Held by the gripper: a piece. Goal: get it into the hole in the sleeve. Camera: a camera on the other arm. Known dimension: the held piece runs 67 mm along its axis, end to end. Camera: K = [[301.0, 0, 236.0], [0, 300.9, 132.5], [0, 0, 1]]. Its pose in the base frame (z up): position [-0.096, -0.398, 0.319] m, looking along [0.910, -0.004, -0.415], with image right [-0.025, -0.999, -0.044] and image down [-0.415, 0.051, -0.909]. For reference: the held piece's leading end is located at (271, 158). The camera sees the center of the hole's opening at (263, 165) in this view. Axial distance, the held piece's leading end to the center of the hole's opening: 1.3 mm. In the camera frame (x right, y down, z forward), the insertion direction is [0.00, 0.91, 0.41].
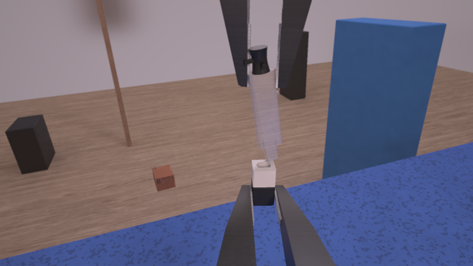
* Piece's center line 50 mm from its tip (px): (262, 80)
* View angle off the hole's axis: 60°
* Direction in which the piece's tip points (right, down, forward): [0.16, 0.87, 0.47]
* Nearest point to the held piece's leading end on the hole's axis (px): (263, 163)
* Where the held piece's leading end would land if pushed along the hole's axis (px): (271, 160)
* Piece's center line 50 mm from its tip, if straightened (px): (276, 77)
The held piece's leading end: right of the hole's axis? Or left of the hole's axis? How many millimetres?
Right, 4.6 mm
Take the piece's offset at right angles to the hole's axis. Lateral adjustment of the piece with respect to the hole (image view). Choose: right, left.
Left
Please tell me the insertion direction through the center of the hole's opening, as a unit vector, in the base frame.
[-0.01, 0.04, -1.00]
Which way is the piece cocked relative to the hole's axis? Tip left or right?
Right
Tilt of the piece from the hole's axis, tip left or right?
Right
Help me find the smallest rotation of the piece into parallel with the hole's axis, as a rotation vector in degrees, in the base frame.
[9, 4, 0]
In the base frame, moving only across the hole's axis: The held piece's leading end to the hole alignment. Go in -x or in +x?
-x
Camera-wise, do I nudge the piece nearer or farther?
nearer
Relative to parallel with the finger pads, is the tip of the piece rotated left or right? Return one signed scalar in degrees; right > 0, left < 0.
8
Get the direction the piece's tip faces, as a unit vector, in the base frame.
[0.06, -0.11, -0.99]
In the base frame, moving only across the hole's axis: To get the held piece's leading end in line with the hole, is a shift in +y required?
Yes
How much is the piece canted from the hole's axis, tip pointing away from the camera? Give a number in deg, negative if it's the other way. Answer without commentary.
5
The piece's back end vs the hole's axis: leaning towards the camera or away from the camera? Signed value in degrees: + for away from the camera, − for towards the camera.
-5
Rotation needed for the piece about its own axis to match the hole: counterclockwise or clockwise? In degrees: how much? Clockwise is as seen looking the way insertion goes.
Unclear from this view: somewhere between 25° clockwise and 12° counterclockwise. I'd look again from closer, or from another side.
